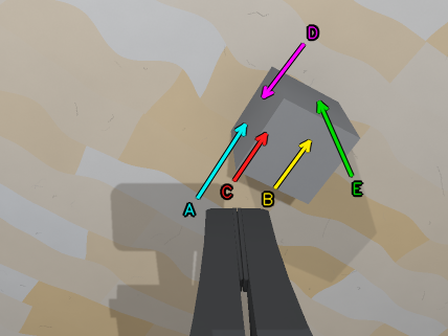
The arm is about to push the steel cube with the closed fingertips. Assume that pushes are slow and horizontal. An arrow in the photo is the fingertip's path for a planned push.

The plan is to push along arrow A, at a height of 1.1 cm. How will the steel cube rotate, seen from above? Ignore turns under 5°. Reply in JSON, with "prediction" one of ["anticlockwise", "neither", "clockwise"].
{"prediction": "clockwise"}
